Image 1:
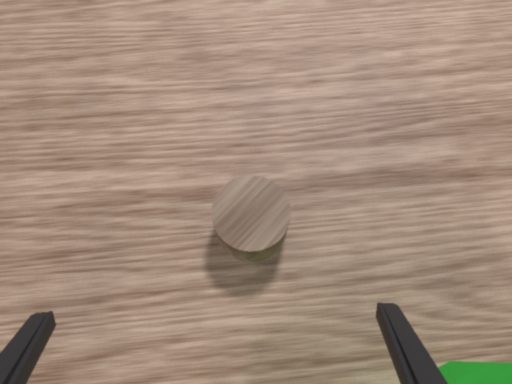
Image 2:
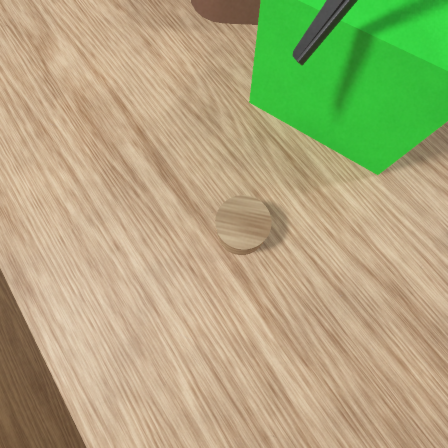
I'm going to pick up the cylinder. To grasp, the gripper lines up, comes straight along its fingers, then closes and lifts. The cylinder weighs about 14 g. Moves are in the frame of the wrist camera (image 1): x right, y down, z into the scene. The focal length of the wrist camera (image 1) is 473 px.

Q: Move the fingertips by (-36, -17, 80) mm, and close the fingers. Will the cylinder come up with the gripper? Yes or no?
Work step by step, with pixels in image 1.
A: Open fingertips: (49, 233) and (251, 228)
Their height above the table: 17 mm
Way in: a finger hits the cylinder at (254, 249).
Answer: No

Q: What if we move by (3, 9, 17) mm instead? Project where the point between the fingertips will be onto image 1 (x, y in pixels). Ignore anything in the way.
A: (230, 326)

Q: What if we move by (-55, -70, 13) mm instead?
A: (44, 78)

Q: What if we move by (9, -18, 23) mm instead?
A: (248, 241)

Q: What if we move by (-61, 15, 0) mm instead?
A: (1, 365)
